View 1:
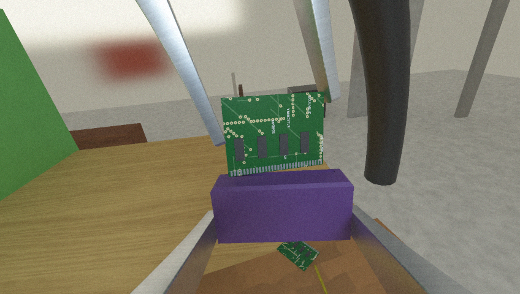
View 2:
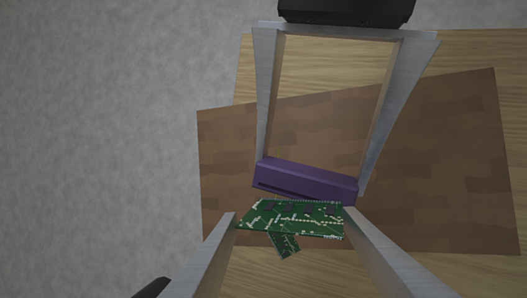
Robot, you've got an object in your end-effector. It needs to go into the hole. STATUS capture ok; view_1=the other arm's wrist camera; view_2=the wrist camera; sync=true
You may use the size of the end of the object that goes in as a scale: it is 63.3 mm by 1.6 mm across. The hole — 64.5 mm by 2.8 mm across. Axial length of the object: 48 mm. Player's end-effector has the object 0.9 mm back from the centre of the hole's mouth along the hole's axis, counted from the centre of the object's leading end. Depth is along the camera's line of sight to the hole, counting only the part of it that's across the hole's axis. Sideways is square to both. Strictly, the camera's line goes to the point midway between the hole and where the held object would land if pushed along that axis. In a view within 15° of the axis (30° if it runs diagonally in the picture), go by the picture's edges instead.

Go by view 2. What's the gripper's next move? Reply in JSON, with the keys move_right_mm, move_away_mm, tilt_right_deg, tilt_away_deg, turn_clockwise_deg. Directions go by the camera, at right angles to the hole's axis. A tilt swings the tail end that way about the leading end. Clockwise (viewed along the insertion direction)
{"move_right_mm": -3.9, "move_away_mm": -2.6, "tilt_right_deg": 0, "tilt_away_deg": -3, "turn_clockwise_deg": 15}

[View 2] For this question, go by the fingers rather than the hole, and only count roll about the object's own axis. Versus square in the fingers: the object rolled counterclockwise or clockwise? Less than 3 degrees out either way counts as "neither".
neither

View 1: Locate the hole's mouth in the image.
(282, 173)

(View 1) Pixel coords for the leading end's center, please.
(277, 170)

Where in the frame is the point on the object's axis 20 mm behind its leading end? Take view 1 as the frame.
(276, 140)

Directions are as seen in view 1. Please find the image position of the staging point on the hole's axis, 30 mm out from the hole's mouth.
(280, 127)

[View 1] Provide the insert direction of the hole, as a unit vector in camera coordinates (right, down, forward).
[0.07, 0.95, 0.30]

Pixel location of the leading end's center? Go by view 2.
(299, 200)

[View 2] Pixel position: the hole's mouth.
(296, 194)

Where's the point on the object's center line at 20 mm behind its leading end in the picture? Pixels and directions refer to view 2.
(294, 211)

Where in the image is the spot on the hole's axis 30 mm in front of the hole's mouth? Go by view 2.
(288, 209)

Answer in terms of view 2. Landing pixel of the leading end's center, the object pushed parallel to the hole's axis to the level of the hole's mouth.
(299, 199)

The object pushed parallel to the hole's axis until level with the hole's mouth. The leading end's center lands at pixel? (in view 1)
(277, 171)

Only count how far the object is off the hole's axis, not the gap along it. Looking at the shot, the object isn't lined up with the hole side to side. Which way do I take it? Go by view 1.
Right

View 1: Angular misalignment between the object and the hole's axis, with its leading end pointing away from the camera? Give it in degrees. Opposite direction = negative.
-3

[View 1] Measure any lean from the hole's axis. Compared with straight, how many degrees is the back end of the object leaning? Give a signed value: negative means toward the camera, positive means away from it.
+3°
